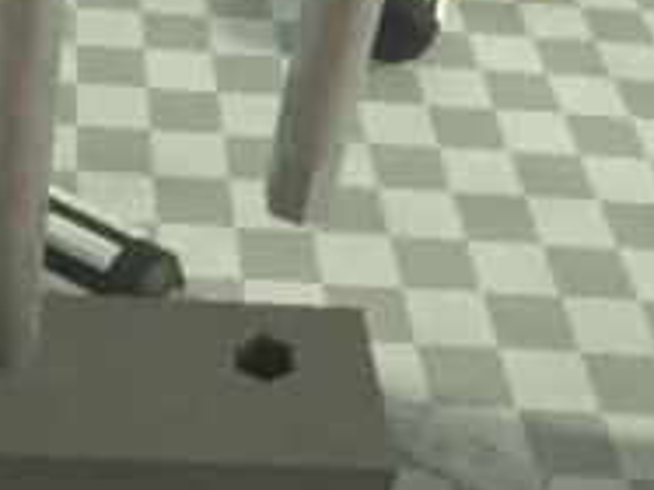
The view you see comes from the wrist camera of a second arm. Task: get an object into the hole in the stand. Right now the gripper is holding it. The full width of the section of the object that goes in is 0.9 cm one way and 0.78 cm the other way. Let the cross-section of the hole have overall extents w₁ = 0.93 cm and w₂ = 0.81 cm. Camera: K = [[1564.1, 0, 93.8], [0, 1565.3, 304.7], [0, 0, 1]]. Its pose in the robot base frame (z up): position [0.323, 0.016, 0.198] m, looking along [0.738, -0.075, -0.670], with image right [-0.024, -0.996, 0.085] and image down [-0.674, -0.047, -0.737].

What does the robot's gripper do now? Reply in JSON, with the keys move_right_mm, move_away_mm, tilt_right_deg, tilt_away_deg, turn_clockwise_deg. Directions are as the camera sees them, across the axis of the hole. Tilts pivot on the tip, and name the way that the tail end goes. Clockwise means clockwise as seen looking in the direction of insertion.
{"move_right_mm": 0.0, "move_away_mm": 0.0, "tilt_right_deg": 0, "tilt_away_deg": 0, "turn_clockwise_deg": 0}
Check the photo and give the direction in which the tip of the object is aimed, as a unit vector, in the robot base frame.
[0.00, 0.00, -1.00]
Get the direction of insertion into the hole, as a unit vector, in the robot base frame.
[0.00, 0.00, -1.00]
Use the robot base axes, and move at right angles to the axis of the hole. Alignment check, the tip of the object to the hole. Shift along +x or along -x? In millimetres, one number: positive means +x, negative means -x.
0.0
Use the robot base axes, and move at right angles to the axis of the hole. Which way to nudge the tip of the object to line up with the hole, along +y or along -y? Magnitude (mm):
0.0 mm
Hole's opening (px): (263, 356)
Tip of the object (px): (296, 207)
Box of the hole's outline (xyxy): [233, 334, 293, 378]
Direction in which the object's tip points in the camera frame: [-0.09, 0.74, 0.67]
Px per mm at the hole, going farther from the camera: 4.9
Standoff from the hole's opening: 26.4 mm
